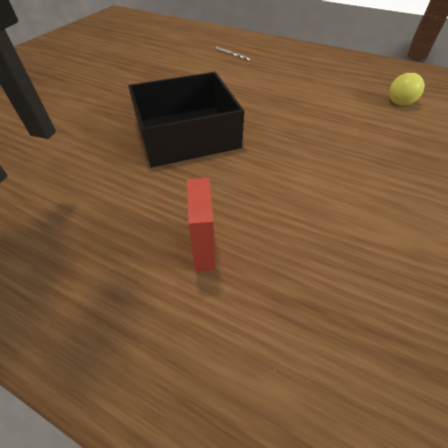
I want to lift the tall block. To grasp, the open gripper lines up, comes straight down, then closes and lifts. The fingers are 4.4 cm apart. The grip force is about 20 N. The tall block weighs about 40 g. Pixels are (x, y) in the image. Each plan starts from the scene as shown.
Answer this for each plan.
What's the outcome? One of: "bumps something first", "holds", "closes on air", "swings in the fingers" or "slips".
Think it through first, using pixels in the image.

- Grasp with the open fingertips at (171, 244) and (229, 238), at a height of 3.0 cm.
Way in: clear.
The fingers overlap it by 3.2 cm from their tips.
Width at the pads: 1.6 cm
Once gripped, the pads press on it head-on.
Weight: about 40 g
Center of mass: (201, 226), 1.5 cm horizontally from the middle of where it's gripped
The pads can hold that.
Answer: holds

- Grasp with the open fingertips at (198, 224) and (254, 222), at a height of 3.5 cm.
Way in: a finger hits the tall block at (187, 193).
Answer: bumps something first

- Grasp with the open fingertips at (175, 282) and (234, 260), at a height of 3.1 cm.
Way in: clear.
Between the pads: nothing. They close 0.7 cm to the side of it.
Answer: closes on air

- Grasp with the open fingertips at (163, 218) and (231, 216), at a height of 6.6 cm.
Way in: clear.
Between the pads: nothing. They close 0.3 cm short of it.
Answer: closes on air

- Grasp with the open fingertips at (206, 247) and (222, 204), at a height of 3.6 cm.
Way in: a finger hits the tall block at (193, 223).
Answer: bumps something first

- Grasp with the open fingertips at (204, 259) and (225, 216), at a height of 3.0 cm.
Way in: clear.
The fingers overlap it by 3.3 cm from their tips.
They meet a corner or a slope.
That's too steep for friction to hold.
Answer: slips
